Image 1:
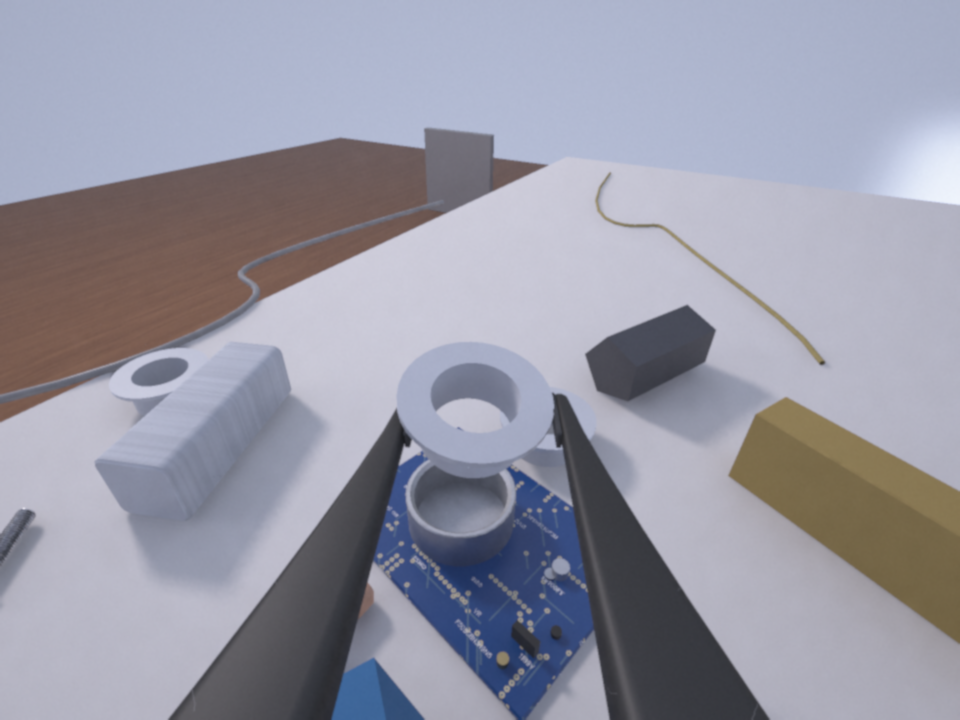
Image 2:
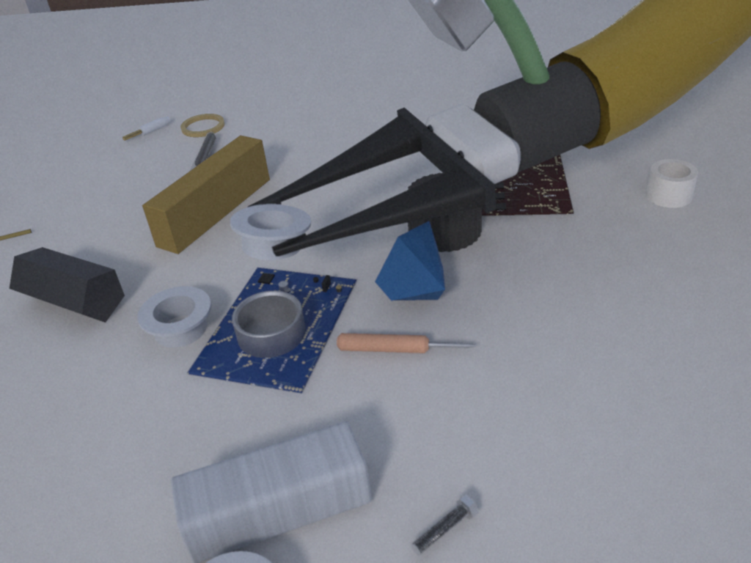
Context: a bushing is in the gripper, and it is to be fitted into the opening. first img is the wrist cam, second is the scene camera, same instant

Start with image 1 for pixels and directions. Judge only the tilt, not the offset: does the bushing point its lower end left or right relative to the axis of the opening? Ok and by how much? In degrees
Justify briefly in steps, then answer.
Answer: Lower end at [470, 430]
10 mm back along its center line: [474, 409]
If it were straight, that would be at [471, 404]
The difference has a component of 3.0 px right
At about 3.55 px/mm, that's 3.0 / 3.55 = 0.8 mm
Its back end leans asin(0.8 / 10) = 5° that way, so its lower end points left
Answer: left, 5°
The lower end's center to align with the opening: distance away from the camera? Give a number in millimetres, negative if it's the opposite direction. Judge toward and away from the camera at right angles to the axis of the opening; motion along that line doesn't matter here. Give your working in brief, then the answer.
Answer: Image 1: lower end at [470, 430], opening at [461, 489]
Image 2: lower end at [271, 246], opening at [266, 312]
Let g be the gap along the axis, d the offset away from image 1's camera, and s the offset to the right in image 1
s ≈ 3.3 mm
In image 1 it looks 16.7 mm out along the axis: 0.65 g + 0.76 d - 0.01 s = 16.7
In image 2 it looks 34.2 mm out along the axis: 0.77 g - 0.16 d + 0.61 s = 34.2
Solving: g = 39.4 mm, d = -11.7 mm
Answer: 11.7
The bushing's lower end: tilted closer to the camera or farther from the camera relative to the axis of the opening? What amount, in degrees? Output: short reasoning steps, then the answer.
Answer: If it were straight, the bushing would be seen about 47° from end-on
It's seen about 37° from end-on
Its back end leans 47 - 37 = 10° closer to the camera, so its lower end points farther from the camera
Answer: farther, 10°
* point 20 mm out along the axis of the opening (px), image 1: [460, 449]
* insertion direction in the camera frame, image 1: [-0.01, 0.83, 0.56]
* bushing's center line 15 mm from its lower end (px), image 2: [270, 221]
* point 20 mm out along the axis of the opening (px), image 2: [260, 285]
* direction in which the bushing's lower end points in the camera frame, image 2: [-0.05, 0.88, 0.48]
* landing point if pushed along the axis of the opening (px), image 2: [283, 301]
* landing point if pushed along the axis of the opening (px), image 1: [470, 516]
